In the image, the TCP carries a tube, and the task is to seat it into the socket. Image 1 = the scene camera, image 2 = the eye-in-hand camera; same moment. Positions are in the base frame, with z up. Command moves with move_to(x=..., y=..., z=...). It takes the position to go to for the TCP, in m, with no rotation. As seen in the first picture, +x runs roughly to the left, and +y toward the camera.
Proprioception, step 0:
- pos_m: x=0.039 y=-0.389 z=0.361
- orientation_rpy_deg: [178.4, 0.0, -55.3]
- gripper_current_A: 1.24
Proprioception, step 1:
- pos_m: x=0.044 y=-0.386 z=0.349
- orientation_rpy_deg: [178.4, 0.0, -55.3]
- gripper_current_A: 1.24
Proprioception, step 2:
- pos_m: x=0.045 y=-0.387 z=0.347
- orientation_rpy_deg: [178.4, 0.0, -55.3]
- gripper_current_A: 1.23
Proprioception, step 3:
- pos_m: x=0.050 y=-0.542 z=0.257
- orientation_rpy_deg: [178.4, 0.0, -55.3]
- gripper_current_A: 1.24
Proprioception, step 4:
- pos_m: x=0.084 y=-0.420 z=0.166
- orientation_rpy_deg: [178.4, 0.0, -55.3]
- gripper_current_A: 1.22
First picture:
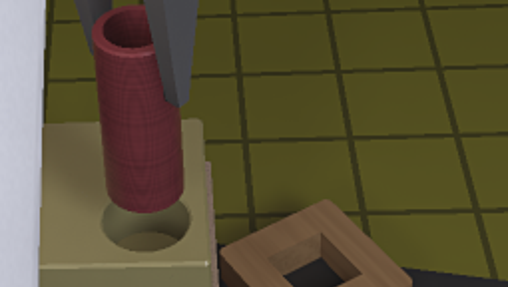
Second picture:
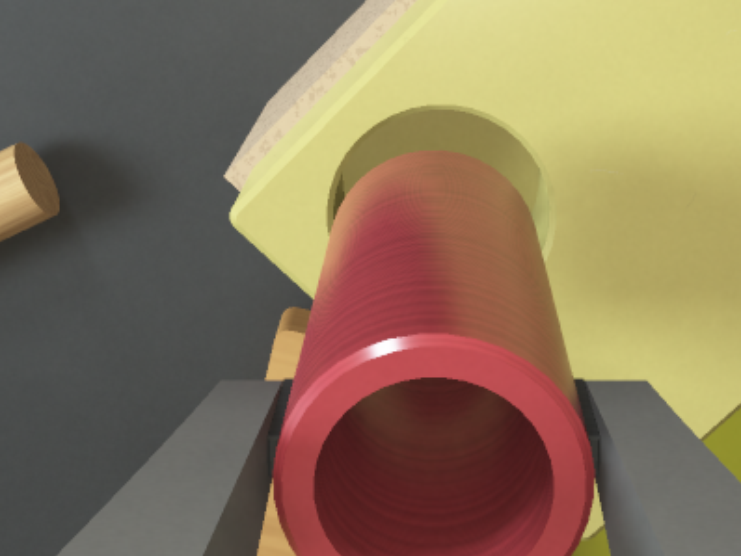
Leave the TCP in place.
move_to(x=0.084, y=-0.420, z=0.166)
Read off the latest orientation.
[178.4, 0.0, -55.3]
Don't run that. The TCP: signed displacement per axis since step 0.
x=0.045 y=-0.031 z=-0.195
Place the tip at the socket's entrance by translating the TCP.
move_to(x=0.085, y=-0.421, z=0.148)
